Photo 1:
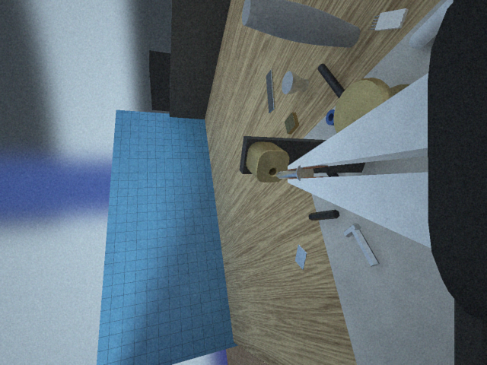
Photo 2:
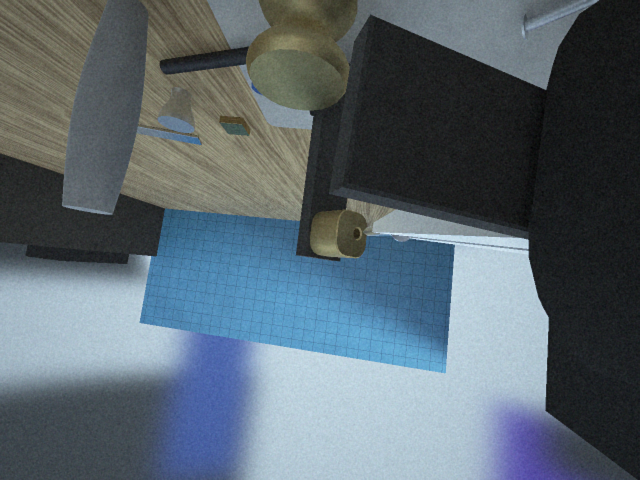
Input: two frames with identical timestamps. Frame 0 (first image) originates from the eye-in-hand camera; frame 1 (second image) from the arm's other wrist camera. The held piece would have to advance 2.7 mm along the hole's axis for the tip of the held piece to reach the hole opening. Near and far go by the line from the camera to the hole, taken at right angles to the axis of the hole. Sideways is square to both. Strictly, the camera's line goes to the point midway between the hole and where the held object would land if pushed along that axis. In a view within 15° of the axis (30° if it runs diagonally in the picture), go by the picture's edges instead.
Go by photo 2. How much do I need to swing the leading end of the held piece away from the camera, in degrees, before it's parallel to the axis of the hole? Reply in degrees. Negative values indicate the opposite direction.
-26.4

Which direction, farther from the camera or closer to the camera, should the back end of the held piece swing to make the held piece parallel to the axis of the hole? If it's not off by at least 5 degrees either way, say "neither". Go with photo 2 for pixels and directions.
farther

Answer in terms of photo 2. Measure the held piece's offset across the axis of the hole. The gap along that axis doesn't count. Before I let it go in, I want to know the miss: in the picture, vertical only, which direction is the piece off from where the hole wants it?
Up

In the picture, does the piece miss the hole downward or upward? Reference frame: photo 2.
It misses upward in the picture.

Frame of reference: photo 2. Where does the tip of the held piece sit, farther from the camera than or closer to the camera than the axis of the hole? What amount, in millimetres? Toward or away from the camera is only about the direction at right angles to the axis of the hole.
1.8 mm farther

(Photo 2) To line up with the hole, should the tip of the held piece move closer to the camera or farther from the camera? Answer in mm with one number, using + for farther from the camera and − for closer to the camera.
-1.8
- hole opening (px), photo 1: [273, 172]
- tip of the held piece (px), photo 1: [275, 175]
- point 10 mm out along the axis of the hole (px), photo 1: [278, 177]
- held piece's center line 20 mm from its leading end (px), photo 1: [287, 174]
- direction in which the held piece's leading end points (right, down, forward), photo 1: [-0.28, 0.01, 0.96]
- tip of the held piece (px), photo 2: [363, 231]
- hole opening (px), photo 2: [357, 233]
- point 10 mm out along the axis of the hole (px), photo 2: [371, 233]
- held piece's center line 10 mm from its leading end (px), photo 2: [370, 231]
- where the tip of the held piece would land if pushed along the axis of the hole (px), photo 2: [359, 231]
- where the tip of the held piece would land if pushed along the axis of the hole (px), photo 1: [274, 174]

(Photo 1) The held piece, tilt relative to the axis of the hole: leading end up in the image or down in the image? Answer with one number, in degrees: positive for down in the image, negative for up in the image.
+18.2

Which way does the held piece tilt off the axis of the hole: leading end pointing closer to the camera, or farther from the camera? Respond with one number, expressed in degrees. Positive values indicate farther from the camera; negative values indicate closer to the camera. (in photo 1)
+19.5

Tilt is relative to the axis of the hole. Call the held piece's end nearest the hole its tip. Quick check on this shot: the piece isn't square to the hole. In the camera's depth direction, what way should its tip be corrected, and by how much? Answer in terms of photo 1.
Toward the camera, 19.5°
